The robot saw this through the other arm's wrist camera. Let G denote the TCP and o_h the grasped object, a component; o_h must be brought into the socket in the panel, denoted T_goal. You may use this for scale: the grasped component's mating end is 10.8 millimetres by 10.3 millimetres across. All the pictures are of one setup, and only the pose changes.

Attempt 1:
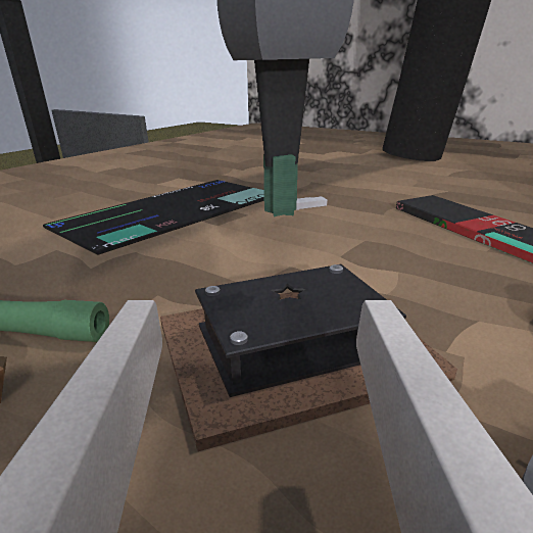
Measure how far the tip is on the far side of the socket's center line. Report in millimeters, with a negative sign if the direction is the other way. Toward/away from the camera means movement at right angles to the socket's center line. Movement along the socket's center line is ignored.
0.3
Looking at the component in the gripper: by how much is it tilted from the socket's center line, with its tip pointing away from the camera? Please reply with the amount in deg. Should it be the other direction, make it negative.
0.0
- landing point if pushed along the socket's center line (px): (280, 291)
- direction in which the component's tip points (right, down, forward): [0.02, 0.86, 0.51]

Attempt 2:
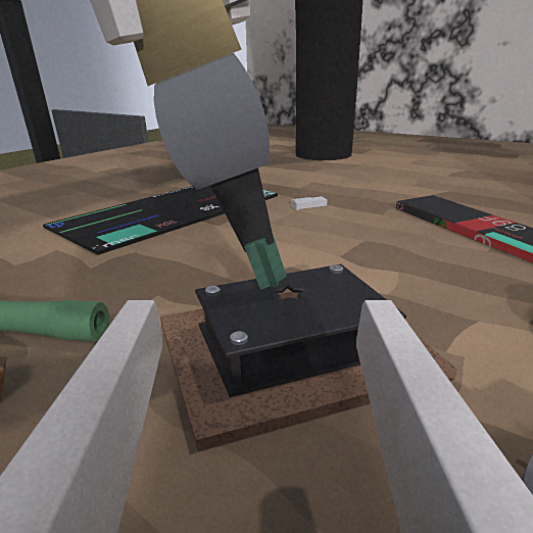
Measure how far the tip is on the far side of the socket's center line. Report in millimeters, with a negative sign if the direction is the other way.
1.1
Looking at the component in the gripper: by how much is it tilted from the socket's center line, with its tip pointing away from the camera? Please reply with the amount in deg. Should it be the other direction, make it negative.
7.0
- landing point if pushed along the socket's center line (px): (271, 290)
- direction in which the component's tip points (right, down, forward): [0.31, 0.76, 0.58]

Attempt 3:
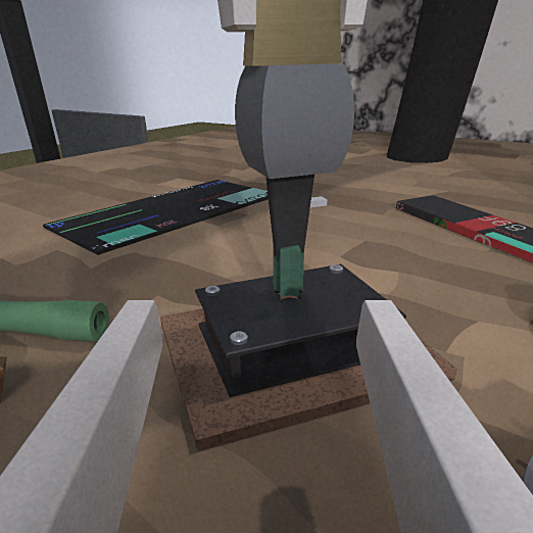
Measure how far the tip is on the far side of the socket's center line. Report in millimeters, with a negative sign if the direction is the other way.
0.0
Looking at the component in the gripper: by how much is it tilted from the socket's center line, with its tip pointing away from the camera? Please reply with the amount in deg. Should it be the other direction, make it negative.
0.0
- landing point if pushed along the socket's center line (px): (288, 292)
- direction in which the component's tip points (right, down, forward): [0.02, 0.86, 0.51]

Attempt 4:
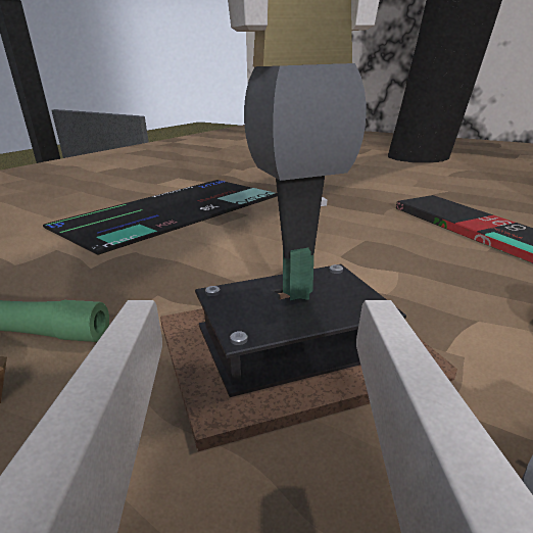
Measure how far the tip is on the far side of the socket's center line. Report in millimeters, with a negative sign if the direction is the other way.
-2.0
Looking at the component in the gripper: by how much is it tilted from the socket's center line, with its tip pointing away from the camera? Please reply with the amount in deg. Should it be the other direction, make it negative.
-0.5
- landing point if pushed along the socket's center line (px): (298, 294)
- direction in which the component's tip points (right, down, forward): [0.03, 0.86, 0.51]

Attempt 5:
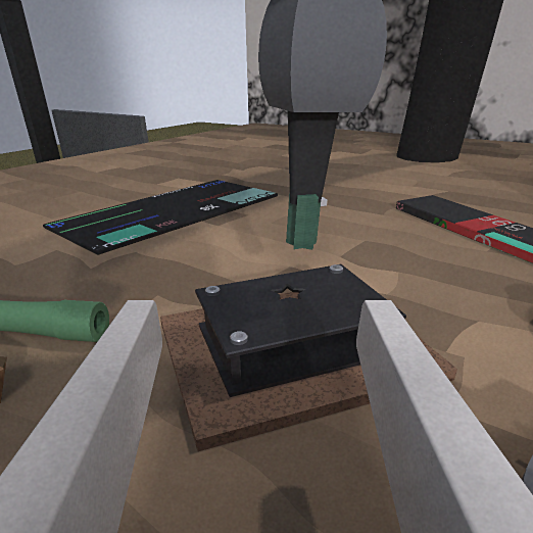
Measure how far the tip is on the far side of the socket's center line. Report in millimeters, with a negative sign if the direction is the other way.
4.0
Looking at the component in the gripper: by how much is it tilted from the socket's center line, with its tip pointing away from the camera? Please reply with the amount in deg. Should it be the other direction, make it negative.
-0.5
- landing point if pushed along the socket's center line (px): (300, 287)
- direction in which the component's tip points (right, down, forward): [-0.03, 0.86, 0.51]

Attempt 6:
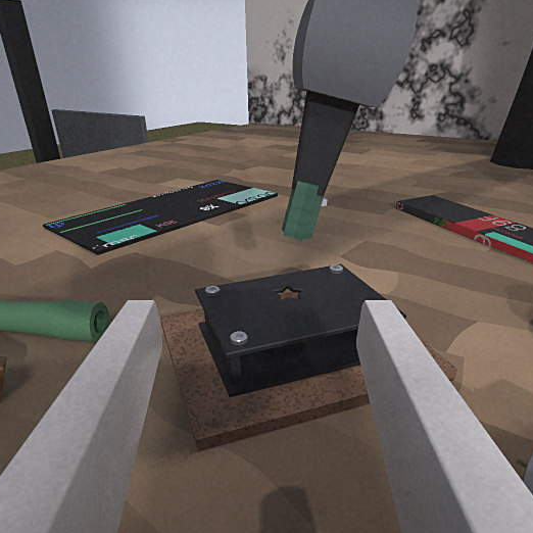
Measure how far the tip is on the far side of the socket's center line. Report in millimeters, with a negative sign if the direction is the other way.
1.3
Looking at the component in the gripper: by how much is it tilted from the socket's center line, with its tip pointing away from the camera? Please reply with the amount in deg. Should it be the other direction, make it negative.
-4.8
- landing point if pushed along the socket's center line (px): (293, 290)
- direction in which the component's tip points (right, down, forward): [-0.22, 0.87, 0.45]

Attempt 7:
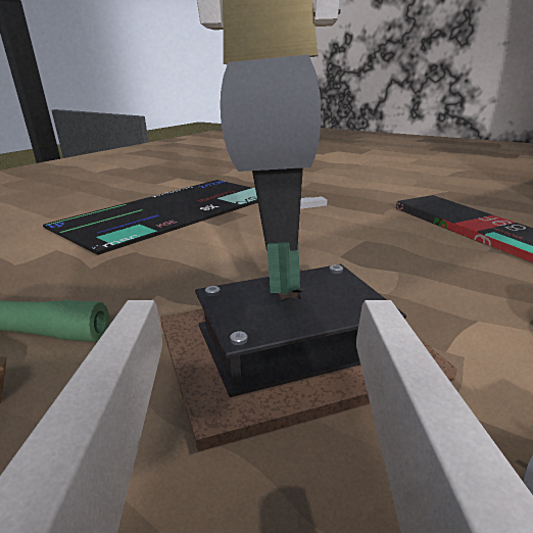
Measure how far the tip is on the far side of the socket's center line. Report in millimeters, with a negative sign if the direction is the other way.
-1.1
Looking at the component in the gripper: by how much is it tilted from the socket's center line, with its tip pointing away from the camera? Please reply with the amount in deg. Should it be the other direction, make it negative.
-2.7
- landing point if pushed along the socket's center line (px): (284, 293)
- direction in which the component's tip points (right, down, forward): [0.08, 0.88, 0.47]
